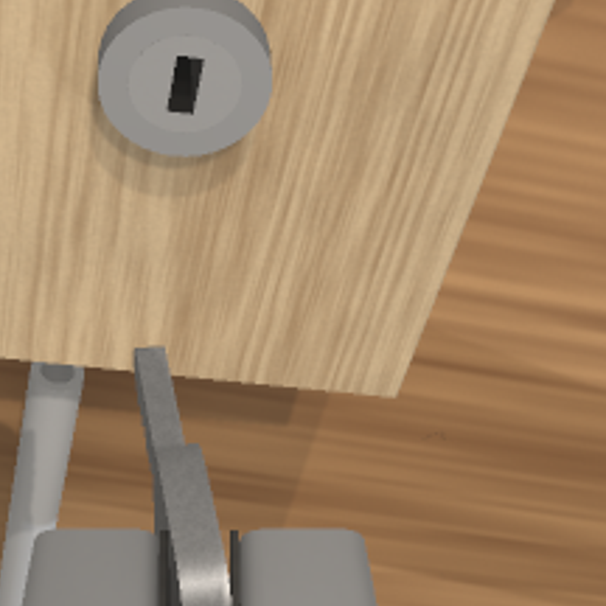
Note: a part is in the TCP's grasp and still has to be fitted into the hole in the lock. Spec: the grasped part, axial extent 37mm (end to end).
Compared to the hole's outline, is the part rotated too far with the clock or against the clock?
against

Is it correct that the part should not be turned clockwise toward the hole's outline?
No

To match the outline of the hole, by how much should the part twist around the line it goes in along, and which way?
Clockwise, 9.8°.

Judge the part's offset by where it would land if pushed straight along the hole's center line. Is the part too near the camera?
Yes

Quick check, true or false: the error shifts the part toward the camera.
True

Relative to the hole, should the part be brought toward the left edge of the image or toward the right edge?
It should be brought toward the right edge.

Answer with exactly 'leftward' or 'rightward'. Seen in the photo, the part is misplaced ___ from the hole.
leftward

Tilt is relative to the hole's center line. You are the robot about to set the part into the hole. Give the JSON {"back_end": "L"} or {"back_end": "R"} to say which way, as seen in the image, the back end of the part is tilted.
{"back_end": "R"}

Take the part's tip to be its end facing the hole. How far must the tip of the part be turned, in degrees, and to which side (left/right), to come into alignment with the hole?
7.3 degrees, right

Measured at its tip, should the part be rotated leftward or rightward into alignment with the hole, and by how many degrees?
Rightward, 7.3°

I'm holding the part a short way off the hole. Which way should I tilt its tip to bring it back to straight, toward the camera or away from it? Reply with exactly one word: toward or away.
toward
